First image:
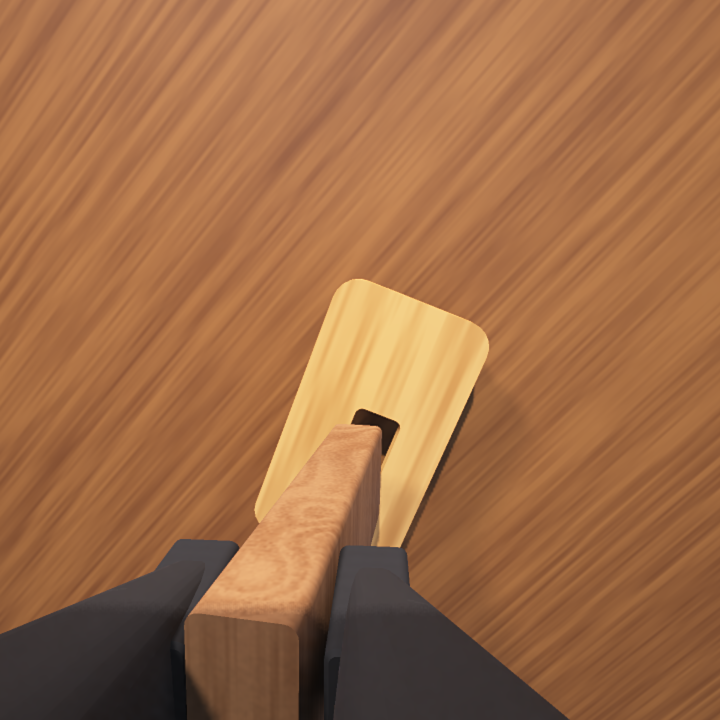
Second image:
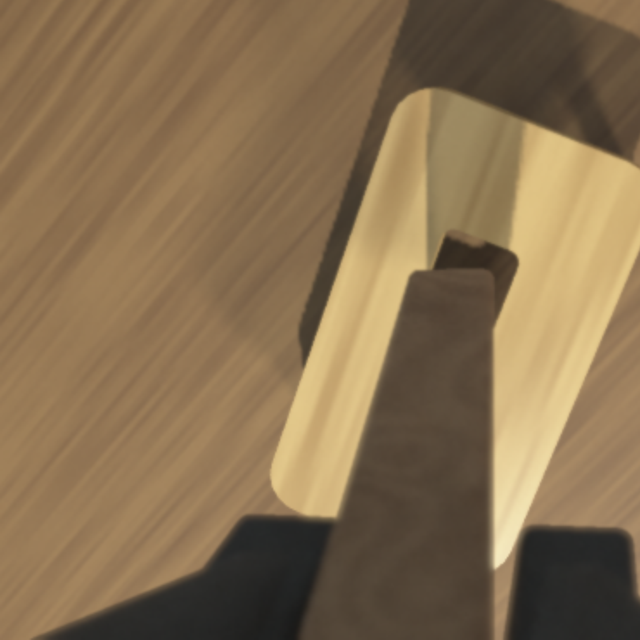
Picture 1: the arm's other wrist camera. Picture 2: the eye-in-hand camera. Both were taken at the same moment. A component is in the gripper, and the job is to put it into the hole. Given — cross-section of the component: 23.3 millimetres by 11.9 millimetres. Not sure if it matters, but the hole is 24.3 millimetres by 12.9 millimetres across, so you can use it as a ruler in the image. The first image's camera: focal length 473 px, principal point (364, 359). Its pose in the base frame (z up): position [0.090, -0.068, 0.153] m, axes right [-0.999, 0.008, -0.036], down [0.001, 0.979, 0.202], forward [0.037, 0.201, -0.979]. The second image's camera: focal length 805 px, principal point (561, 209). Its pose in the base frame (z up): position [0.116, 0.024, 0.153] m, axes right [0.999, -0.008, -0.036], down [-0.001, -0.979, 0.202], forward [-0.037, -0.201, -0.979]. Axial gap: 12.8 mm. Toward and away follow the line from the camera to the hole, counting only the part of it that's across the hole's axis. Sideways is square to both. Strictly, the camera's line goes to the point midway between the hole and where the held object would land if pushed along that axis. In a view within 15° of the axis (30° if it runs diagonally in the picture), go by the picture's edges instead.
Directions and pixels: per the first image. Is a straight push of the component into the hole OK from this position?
Not yet. Swing the component's rear end 7° right and 3° farther from the camera, pivoting on its leading end. Turn it 20° clockwise, as seen from its rear end. Move the component 1 mm right and 1 mm farther from the camera. Then push it straight in.
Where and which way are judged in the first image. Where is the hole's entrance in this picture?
(363, 454)
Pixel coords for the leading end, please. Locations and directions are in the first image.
(356, 471)
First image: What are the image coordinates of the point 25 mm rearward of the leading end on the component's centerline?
(334, 518)
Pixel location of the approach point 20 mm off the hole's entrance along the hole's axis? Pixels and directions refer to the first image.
(360, 489)
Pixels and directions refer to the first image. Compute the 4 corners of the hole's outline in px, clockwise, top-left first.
(357, 406), (402, 423), (369, 501), (325, 484)
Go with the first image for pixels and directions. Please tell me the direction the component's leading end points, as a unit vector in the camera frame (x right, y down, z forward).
[0.15, -0.14, 0.98]
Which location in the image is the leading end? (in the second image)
(452, 346)
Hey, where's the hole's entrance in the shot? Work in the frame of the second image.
(457, 309)
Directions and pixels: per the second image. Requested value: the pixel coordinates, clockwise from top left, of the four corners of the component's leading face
(407, 269), (493, 269), (494, 419), (412, 420)
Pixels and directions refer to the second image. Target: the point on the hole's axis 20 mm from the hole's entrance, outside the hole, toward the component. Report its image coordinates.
(433, 358)
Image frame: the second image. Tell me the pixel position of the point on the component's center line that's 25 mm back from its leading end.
(441, 441)
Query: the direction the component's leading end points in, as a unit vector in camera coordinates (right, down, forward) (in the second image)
[-0.08, -0.26, 0.96]
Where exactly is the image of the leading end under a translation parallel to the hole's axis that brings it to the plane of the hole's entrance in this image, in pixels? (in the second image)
(465, 316)
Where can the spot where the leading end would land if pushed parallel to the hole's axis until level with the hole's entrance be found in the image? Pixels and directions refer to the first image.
(359, 450)
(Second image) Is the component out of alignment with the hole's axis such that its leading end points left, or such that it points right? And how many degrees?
8° left
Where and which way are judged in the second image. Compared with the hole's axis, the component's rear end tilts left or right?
right
